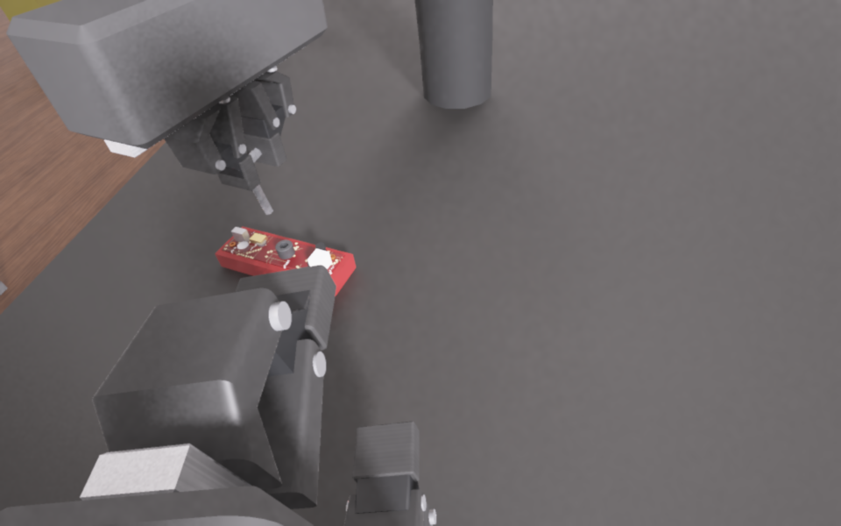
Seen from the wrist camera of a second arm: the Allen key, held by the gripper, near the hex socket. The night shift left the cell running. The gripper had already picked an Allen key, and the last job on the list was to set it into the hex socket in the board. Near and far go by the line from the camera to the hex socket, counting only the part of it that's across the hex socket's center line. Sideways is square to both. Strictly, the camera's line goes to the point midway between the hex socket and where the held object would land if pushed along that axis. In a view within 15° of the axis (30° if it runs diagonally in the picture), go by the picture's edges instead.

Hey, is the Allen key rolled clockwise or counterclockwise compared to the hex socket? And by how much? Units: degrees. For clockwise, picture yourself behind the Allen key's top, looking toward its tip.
Unclear from this view: somewhere between 35 degrees clockwise and 10 degrees counterclockwise. A closer look or another angle would help.
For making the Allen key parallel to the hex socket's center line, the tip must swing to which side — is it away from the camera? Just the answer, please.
No
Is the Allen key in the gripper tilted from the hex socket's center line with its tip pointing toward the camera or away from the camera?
Away
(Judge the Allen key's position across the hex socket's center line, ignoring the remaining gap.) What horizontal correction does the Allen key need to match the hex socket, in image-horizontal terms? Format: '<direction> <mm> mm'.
right 1.0 mm
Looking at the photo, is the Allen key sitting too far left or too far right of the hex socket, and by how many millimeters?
Too far left, 1.0 mm
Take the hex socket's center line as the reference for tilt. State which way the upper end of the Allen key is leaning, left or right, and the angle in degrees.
Left, 6 degrees
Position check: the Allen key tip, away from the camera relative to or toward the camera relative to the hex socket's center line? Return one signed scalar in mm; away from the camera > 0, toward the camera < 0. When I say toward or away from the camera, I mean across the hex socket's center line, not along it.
+1.6
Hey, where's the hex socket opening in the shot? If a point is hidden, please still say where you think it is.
[283, 245]
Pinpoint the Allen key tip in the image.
[269, 212]
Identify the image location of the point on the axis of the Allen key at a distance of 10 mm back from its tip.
[262, 199]
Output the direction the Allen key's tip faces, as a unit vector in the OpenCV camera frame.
[0.12, 0.61, 0.78]
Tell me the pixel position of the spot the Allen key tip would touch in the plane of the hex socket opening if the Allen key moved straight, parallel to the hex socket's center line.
[281, 244]
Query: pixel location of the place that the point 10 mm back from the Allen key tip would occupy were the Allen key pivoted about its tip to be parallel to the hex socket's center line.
[263, 198]
